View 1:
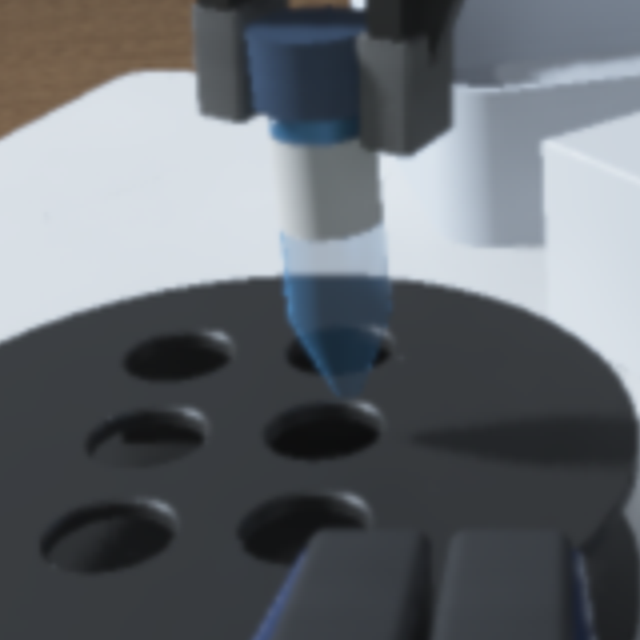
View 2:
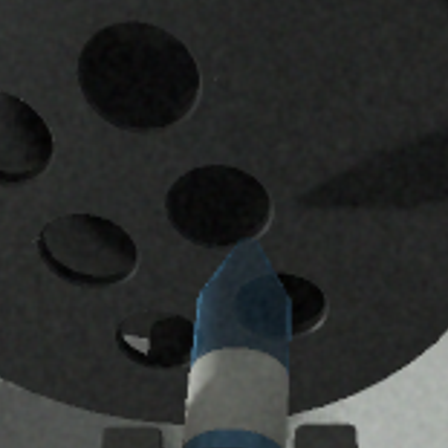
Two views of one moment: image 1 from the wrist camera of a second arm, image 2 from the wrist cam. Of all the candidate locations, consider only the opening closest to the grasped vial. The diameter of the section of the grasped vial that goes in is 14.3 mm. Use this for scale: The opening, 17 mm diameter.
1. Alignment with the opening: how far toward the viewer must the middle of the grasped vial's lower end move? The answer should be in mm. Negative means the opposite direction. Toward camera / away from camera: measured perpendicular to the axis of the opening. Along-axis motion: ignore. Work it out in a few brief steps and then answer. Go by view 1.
View 1: leading end at (348, 392), opening at (324, 429)
View 2: leading end at (248, 245), opening at (219, 209)
Let g be the gap along the axis, d the offset away from view 1's camera, and s the offset to the right in view 1
s ≈ 3.9 mm
In view 1 it looks 4.8 mm out along the axis: 0.87 g + 0.49 d = 4.8
In view 2 it looks 5.2 mm out along the axis: 0.66 g - 0.59 d - 0.46 s = 5.2
Solving: g = 7.5 mm, d = -3.5 mm
=> -3.5

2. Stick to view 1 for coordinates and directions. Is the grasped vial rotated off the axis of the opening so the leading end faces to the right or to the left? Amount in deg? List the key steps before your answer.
Leading end at (348, 392)
50 mm back along its center line: (315, 59)
If it were straight, that would be at (320, 58)
The difference has a component of 4.5 px to the left
At about 7.65 px/mm, that's 4.5 / 7.65 = 0.6 mm
Its back end leans asin(0.6 / 50) = 1° that way, so its leading end points to the right
=> right, 1°
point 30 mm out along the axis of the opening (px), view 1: (307, 241)
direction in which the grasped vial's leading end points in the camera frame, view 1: [0.04, 0.92, 0.39]
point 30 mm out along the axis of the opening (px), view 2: (206, 349)
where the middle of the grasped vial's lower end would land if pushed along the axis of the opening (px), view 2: (250, 214)
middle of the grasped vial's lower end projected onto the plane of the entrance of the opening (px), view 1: (352, 438)
